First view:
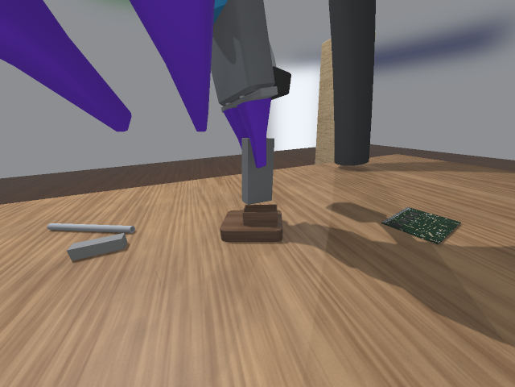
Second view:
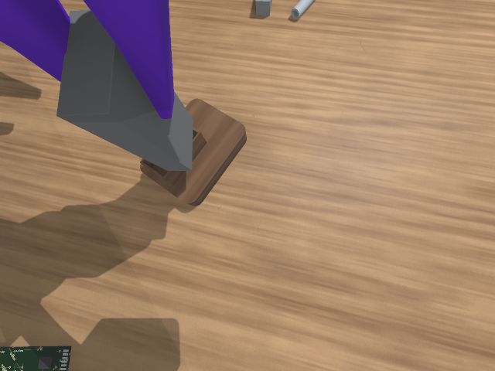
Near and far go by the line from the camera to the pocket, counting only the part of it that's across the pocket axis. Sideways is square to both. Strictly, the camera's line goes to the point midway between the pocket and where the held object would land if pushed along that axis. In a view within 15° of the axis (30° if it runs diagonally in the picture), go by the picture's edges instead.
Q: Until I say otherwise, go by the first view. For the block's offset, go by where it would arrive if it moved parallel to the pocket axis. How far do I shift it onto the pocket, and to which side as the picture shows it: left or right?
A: 3 mm to the right
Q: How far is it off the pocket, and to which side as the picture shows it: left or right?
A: 3 mm to the left
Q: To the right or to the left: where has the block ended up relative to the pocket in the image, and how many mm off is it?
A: To the left, 3 mm
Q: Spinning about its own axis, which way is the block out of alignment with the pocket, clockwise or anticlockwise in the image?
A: It's out anticlockwise.
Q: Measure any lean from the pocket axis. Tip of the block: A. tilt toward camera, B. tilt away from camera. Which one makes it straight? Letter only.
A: B
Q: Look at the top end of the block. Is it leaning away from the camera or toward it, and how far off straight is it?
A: Away from the camera, 4 degrees
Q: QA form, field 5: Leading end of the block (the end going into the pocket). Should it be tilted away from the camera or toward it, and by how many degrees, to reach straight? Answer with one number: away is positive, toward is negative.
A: 4°
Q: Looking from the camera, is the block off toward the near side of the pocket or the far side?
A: Far side
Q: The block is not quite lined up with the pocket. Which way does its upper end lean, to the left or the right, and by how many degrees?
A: To the right, 4°
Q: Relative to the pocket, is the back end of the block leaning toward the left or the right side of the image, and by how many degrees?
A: Toward the right side, 4 degrees
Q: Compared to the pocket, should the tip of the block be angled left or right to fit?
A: Right.
